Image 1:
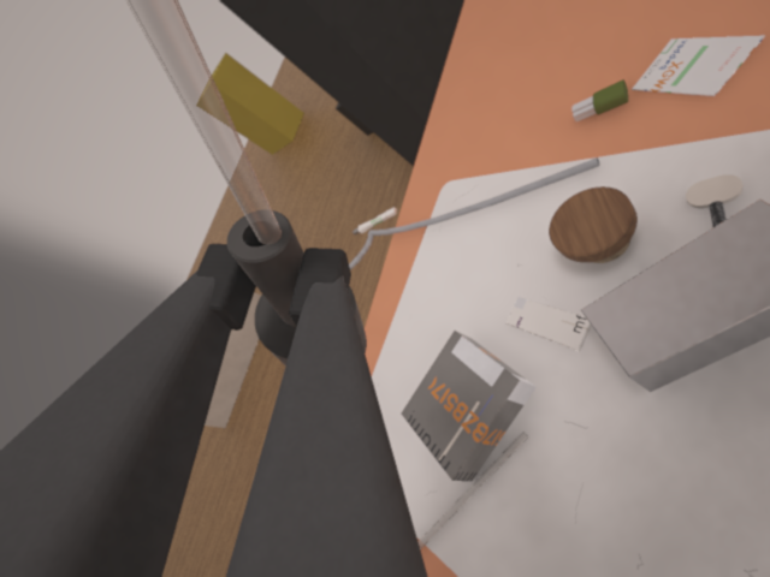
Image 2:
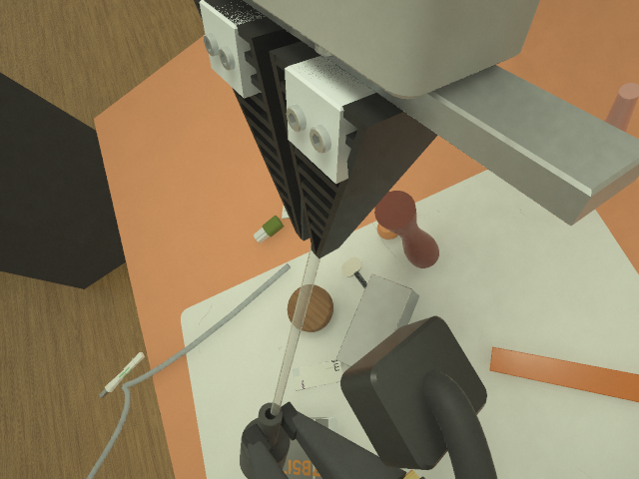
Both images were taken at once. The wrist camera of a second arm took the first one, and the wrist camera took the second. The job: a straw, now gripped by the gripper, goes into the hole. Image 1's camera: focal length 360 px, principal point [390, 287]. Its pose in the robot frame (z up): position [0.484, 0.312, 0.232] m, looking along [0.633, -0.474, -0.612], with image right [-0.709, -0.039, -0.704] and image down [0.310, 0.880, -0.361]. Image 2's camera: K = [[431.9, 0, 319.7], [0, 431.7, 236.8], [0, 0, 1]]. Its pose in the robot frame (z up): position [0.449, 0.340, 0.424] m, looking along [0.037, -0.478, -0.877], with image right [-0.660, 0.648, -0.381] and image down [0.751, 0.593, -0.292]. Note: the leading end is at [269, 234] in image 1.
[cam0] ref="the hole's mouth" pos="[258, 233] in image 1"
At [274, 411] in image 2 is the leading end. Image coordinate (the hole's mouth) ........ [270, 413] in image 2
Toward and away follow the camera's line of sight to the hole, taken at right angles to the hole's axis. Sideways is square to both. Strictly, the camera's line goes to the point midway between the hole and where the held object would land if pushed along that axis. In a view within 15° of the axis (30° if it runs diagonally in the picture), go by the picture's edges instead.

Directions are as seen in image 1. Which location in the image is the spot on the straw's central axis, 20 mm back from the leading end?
[225, 147]
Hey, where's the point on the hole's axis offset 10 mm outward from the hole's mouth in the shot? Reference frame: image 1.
[236, 196]
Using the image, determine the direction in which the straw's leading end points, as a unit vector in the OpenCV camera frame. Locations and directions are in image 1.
[0.01, 0.47, 0.88]
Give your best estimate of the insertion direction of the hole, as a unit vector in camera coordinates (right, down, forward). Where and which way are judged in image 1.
[0.05, 0.48, 0.88]
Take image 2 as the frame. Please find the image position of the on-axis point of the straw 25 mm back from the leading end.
[281, 387]
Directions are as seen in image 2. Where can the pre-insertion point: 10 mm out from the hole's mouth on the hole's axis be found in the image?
[272, 404]
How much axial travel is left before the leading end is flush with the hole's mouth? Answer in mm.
0.2 mm
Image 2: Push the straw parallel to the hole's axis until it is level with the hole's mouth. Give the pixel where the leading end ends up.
[274, 411]
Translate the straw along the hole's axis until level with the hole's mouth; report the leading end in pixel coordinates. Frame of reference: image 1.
[270, 235]
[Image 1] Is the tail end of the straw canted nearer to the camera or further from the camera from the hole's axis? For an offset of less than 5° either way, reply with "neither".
neither
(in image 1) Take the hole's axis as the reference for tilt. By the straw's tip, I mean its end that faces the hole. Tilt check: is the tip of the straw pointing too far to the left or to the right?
left
